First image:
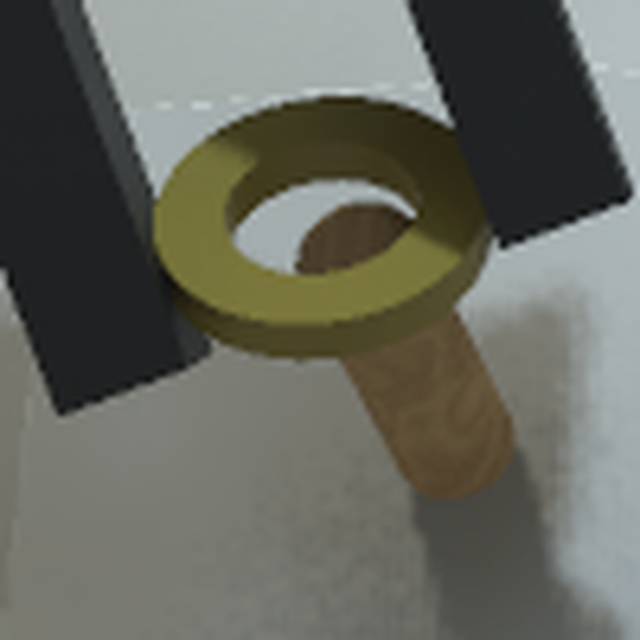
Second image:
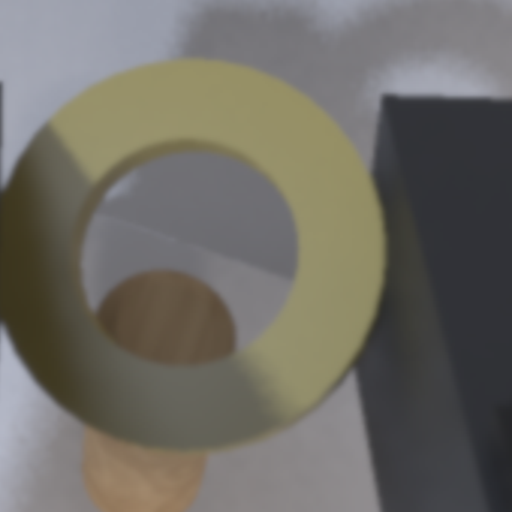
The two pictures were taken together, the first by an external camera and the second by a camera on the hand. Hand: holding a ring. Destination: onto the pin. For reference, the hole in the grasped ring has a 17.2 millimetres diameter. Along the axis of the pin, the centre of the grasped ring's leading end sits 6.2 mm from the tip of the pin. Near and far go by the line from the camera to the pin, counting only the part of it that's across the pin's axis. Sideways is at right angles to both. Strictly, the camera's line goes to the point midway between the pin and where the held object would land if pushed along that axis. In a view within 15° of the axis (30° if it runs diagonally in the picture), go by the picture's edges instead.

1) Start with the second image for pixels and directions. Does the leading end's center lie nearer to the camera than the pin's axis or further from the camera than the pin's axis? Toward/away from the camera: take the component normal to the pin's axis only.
Further
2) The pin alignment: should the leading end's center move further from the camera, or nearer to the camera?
Nearer
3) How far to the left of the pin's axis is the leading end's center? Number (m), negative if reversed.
-0.0011
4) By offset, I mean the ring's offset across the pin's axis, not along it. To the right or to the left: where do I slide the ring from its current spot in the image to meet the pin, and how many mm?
To the left, 1.1 mm
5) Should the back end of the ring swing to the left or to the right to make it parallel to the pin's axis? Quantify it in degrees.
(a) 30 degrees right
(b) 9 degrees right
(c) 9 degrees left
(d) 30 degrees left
b
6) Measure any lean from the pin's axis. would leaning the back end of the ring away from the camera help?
yes
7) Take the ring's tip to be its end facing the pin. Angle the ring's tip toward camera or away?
toward
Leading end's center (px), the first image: (326, 246)
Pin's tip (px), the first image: (353, 245)
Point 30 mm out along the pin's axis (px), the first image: (263, 71)
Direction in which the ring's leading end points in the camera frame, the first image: [0.04, 0.76, 0.65]
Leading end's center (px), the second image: (191, 261)
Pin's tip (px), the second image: (165, 328)
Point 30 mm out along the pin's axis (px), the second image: (192, 164)
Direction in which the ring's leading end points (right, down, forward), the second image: [0.20, 0.18, 0.96]
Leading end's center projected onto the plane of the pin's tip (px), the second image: (186, 291)
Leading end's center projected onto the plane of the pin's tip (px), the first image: (344, 280)
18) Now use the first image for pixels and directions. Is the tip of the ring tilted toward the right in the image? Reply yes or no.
no
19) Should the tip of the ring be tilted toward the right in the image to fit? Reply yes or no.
yes
